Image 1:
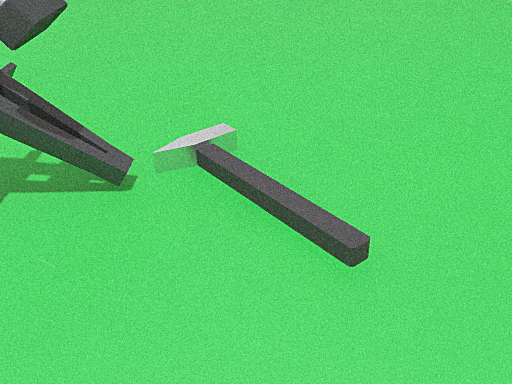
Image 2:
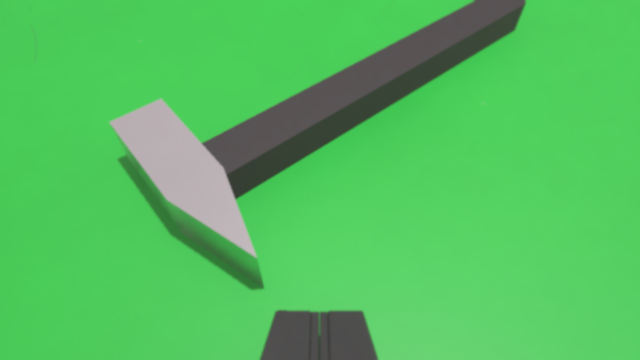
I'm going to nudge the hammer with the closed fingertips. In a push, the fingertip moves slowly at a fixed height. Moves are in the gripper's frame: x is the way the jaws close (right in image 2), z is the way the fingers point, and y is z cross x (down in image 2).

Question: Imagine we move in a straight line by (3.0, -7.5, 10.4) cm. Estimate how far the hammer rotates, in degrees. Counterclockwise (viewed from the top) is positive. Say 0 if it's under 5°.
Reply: 15

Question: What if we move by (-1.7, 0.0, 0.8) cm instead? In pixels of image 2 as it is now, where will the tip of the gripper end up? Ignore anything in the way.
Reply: (261, 320)

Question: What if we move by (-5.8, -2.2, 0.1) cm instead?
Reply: (98, 260)
